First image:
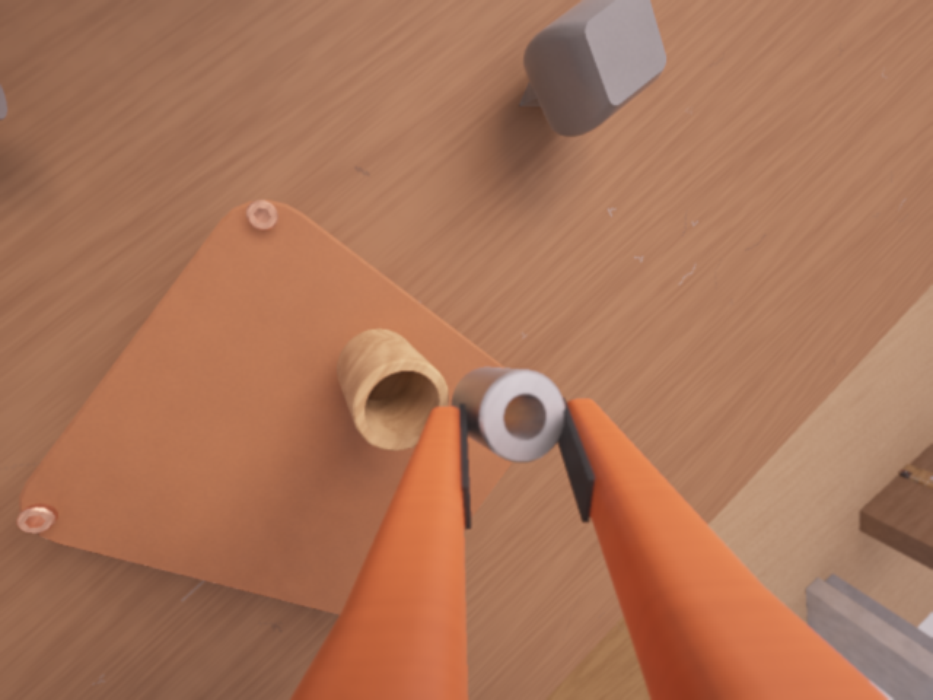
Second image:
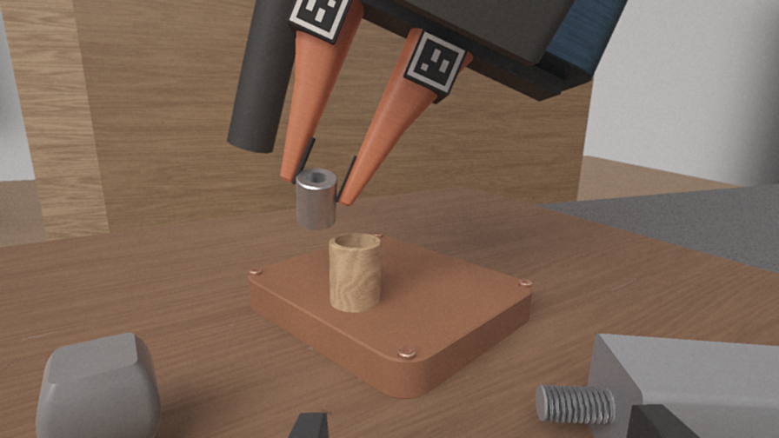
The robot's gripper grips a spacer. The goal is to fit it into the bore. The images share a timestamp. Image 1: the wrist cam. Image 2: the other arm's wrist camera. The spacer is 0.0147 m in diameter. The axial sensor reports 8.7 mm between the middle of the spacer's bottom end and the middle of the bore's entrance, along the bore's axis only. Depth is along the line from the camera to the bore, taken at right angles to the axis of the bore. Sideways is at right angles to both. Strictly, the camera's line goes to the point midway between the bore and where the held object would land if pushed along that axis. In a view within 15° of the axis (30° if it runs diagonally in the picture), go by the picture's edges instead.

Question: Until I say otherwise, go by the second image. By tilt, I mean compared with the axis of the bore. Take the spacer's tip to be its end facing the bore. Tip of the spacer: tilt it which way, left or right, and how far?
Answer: 2° to the right
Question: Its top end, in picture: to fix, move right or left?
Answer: left
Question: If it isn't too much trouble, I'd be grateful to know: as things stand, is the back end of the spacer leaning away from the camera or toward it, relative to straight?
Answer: Toward
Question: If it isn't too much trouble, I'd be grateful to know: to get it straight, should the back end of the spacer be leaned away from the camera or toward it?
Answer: Away
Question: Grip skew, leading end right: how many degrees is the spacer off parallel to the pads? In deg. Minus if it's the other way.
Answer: +17
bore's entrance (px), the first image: [403, 406]
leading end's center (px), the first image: [487, 404]
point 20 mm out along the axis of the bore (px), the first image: [436, 456]
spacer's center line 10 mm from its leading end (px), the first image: [505, 410]
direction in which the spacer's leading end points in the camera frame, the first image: [-0.28, 0.01, 0.96]
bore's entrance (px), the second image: [355, 240]
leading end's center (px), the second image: [316, 218]
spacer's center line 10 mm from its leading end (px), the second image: [316, 196]
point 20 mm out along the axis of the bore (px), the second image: [355, 190]
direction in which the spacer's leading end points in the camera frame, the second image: [-0.10, 0.82, 0.57]
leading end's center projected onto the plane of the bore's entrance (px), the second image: [316, 240]
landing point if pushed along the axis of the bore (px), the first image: [469, 388]
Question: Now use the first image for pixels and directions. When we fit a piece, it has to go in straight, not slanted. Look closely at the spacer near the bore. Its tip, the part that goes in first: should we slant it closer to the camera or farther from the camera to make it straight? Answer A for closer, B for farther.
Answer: A
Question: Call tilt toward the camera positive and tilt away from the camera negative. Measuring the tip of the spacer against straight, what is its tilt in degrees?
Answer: -18°
